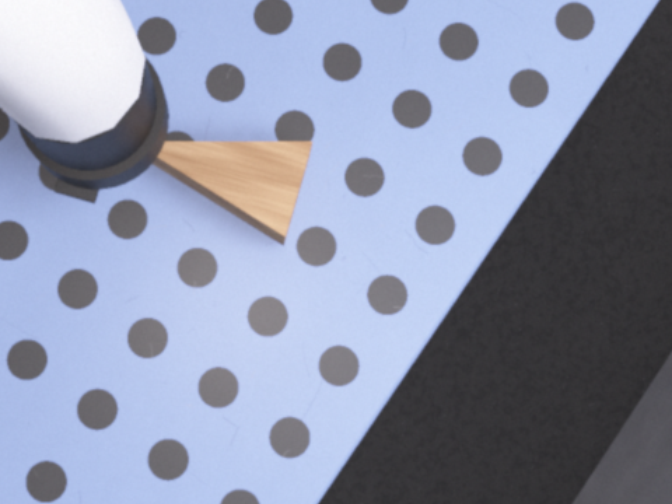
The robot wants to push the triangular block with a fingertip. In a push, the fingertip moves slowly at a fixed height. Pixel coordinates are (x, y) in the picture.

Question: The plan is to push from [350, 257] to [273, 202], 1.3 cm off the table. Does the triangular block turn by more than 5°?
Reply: No.
